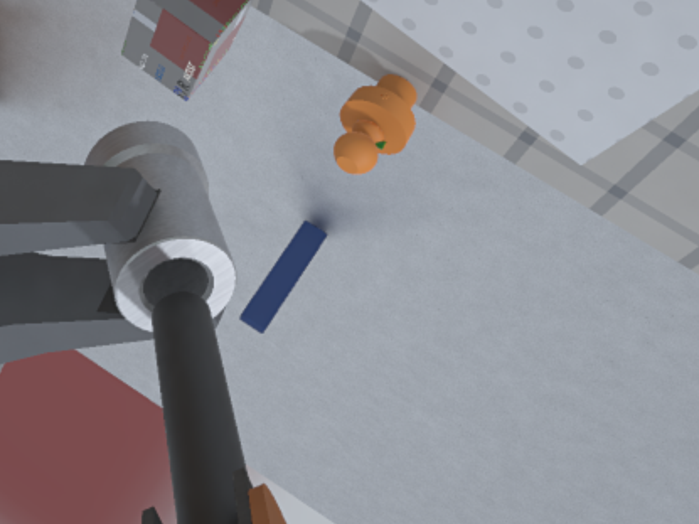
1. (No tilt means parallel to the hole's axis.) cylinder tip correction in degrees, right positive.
-4
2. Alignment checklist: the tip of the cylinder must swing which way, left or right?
left
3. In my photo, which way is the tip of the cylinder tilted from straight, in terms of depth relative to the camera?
Away from the camera
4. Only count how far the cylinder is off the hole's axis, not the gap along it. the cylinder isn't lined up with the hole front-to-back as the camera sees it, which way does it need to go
forward, toward the camera
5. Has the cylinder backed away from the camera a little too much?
Yes
